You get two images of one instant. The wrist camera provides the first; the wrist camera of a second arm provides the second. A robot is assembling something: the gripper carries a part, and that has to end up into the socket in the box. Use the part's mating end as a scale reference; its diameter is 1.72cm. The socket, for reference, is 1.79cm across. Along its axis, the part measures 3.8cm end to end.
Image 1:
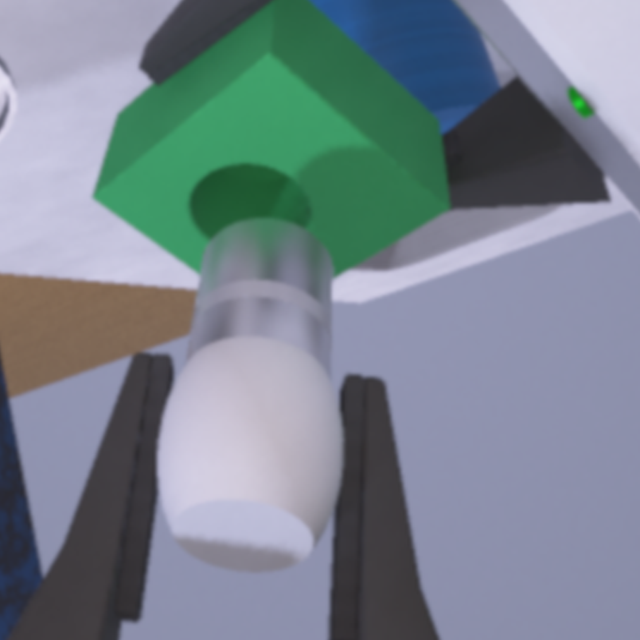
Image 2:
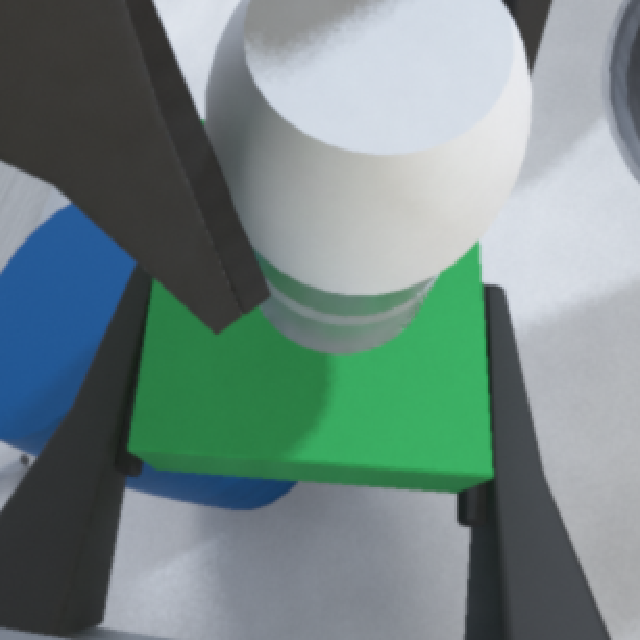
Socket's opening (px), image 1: (249, 211)
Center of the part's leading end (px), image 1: (267, 263)
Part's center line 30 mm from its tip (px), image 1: (249, 463)
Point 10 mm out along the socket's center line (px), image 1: (244, 260)
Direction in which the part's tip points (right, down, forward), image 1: [0.11, -0.65, 0.75]
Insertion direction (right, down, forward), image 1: [0.11, -0.65, 0.75]
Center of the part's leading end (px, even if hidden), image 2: (337, 262)
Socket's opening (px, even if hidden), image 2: (325, 253)
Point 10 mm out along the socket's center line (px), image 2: (329, 221)
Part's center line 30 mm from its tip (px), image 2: (364, 108)
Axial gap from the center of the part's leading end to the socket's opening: 14.9 mm
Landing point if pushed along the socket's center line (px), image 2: (330, 305)
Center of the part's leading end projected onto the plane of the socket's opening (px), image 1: (274, 188)
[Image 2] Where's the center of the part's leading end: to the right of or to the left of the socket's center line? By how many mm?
Right, 1.4 mm
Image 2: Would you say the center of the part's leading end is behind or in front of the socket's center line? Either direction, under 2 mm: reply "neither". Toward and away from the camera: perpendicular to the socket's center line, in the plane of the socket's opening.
In front
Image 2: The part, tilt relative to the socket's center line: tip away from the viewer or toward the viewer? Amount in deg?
0°
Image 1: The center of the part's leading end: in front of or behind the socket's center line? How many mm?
In front, 5.0 mm
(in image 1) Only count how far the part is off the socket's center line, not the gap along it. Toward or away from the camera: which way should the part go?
Away from the camera
